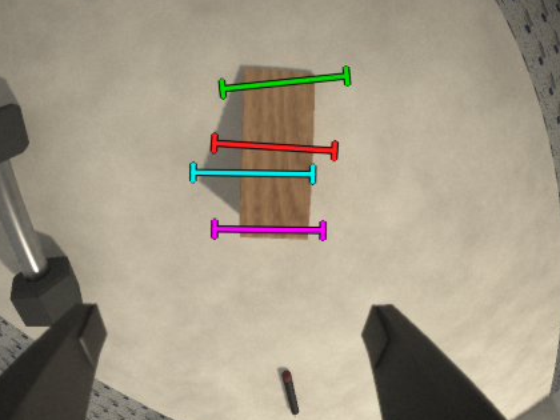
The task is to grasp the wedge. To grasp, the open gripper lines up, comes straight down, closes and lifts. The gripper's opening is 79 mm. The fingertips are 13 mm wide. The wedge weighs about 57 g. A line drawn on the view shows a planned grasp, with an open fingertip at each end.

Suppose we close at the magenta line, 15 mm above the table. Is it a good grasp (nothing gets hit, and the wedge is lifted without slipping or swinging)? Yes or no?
Yes
